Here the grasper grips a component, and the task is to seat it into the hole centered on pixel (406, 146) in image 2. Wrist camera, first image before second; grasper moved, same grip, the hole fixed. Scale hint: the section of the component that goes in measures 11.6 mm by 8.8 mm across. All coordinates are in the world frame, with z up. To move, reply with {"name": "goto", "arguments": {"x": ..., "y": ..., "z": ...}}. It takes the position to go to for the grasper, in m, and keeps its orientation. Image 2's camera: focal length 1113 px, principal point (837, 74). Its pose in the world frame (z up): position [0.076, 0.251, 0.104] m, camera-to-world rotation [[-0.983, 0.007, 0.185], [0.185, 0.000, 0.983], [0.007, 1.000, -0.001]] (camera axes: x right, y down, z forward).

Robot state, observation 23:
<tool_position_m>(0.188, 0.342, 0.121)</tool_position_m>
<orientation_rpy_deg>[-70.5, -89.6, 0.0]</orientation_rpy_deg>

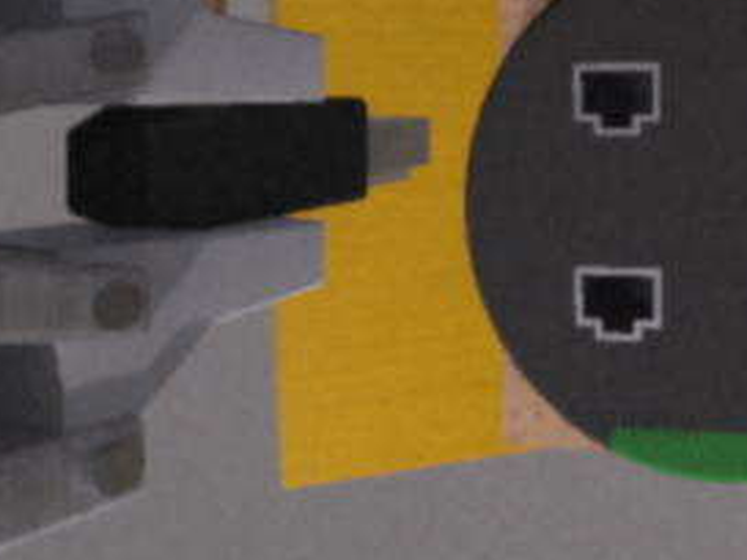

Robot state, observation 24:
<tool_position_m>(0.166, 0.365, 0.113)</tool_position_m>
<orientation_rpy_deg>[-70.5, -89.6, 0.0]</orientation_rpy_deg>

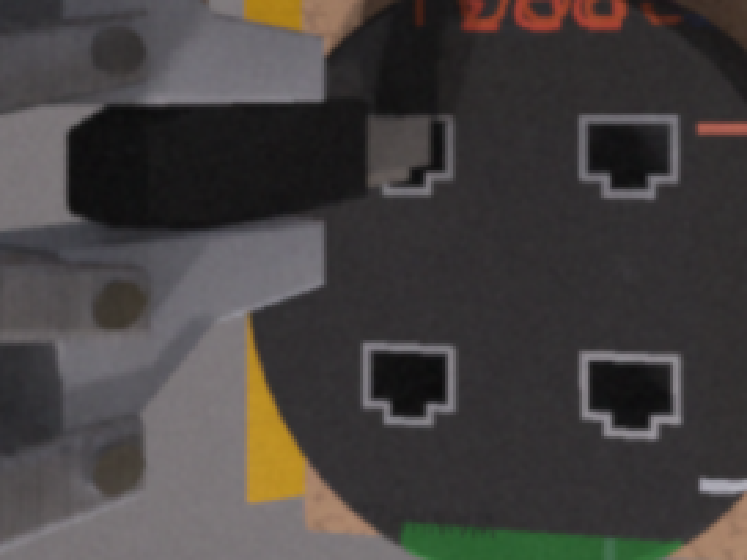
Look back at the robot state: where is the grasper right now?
(0.166, 0.365, 0.113)
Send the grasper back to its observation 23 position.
{"name": "goto", "arguments": {"x": 0.188, "y": 0.342, "z": 0.121}}
